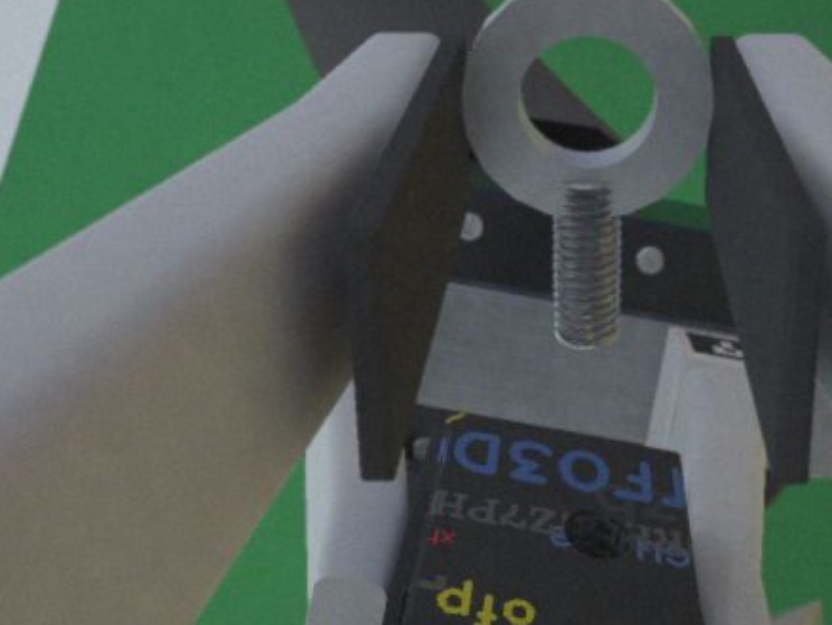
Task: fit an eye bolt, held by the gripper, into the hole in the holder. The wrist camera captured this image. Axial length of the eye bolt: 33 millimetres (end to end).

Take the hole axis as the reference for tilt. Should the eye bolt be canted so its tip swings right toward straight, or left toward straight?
Left
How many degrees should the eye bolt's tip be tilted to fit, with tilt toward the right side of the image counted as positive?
-11°
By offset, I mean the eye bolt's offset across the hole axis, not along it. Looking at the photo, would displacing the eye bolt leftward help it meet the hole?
No
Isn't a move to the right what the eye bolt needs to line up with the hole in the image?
Yes
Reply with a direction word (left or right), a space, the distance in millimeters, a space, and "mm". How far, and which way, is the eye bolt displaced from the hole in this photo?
left 5.2 mm
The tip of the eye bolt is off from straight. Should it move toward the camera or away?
toward
